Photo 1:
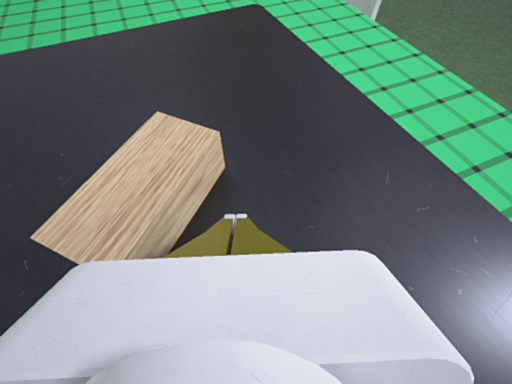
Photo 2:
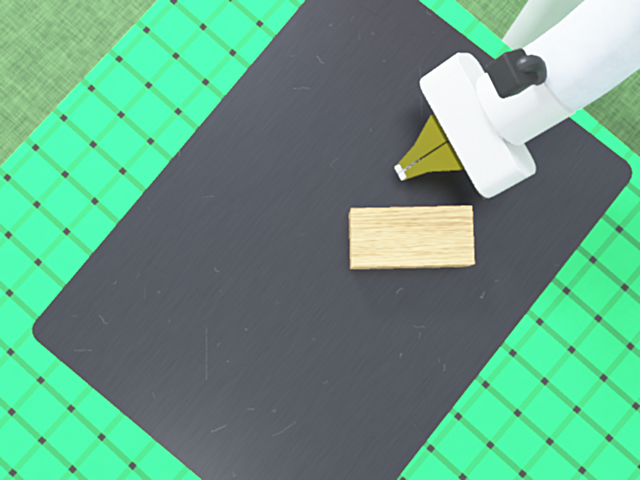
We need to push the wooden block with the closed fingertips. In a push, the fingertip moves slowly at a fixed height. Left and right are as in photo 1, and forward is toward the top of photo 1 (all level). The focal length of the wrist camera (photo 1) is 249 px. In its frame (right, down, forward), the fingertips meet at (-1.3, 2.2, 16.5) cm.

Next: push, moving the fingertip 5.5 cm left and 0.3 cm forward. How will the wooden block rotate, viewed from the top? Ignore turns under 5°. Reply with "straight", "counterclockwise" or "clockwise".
clockwise

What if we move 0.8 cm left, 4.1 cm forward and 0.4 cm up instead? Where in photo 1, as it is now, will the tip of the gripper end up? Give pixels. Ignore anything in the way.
(227, 173)

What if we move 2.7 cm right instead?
(276, 225)

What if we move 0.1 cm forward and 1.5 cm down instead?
(237, 233)

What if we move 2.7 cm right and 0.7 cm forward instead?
(276, 216)

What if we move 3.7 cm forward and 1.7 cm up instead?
(236, 166)

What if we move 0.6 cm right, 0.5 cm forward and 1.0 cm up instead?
(244, 212)
